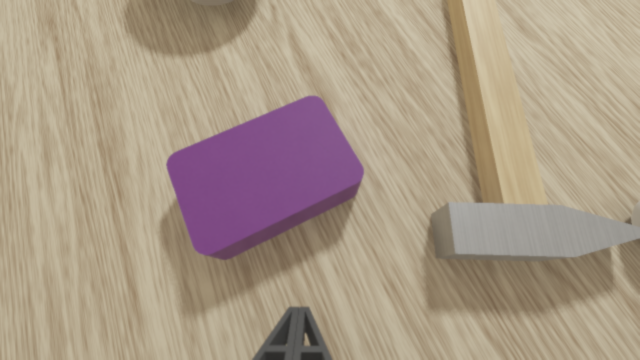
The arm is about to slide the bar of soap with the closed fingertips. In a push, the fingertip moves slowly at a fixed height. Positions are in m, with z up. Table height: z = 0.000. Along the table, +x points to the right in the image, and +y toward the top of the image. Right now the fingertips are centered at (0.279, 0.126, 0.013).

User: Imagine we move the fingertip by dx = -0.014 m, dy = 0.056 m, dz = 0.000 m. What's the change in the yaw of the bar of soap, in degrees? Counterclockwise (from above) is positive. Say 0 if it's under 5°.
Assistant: 0
